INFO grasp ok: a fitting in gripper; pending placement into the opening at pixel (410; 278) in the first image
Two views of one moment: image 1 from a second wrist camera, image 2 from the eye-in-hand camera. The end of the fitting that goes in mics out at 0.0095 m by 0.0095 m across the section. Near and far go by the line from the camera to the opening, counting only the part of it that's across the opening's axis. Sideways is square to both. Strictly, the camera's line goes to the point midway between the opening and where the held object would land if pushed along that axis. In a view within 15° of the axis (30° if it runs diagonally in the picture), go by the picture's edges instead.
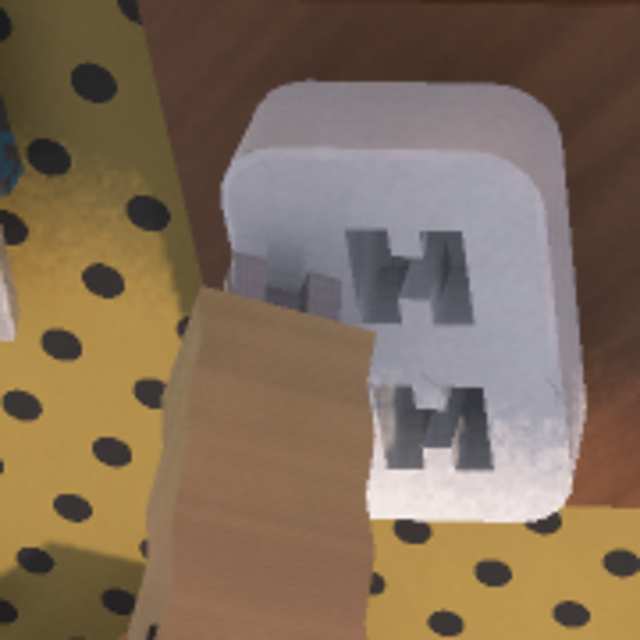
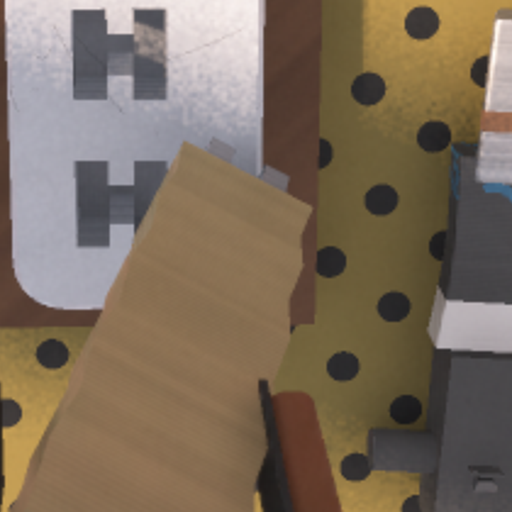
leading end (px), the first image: (273, 304)
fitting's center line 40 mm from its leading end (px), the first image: (249, 618)
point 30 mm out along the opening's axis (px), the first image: (336, 505)
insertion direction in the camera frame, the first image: [0.05, -0.62, 0.78]
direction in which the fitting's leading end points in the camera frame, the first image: [-0.16, -0.60, 0.78]
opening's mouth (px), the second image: (121, 204)
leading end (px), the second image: (232, 189)
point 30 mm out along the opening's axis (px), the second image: (121, 330)
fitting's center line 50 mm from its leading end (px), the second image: (152, 435)
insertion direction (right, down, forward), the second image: [0.00, -0.22, 0.97]
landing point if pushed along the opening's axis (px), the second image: (231, 185)
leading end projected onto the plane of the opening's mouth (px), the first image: (277, 295)
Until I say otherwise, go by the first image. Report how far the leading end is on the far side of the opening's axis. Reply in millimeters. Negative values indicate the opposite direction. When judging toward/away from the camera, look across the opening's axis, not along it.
7.1
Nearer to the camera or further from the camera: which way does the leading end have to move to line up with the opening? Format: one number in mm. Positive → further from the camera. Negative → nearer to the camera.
-7.1
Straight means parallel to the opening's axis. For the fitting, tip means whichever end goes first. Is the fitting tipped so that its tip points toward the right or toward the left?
Its tip points toward the left.
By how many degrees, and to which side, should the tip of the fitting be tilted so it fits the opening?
10.4° to the right
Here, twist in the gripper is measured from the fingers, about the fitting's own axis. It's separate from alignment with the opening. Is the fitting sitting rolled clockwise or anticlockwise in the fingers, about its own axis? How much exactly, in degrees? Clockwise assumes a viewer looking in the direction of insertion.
clockwise, 25.7 degrees
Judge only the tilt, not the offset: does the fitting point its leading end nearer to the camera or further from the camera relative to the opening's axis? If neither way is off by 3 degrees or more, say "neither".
further
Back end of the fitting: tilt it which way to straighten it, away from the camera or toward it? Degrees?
Away from the camera, 5.3°
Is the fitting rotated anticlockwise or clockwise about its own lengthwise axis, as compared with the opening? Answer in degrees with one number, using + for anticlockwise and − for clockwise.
-25.8
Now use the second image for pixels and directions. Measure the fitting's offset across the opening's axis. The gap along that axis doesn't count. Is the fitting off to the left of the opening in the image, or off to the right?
It's off to the right.
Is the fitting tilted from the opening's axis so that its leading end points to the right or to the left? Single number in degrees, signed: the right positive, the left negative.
11.6
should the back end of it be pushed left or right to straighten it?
right
